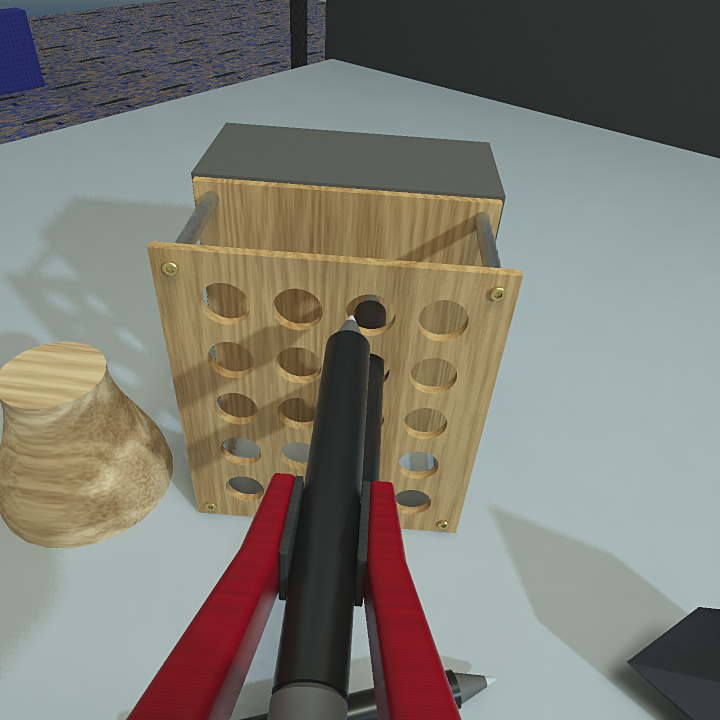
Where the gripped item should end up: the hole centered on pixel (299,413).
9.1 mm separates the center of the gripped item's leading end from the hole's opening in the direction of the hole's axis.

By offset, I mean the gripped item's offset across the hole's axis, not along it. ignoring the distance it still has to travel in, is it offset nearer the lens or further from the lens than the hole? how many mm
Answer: nearer the lens, 47.0 mm
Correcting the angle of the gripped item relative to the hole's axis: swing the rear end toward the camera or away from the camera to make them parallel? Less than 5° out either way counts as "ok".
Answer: ok
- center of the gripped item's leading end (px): (351, 317)
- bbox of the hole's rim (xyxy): [277, 397, 320, 429]
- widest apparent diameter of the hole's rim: 44 px
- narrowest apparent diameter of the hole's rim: 31 px
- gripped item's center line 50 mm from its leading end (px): (335, 465)
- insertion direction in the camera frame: [0.05, -0.63, 0.77]
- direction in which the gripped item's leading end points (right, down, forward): [0.05, -0.63, 0.78]
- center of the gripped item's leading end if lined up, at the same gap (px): (295, 435)
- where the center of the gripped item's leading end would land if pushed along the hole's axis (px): (353, 297)
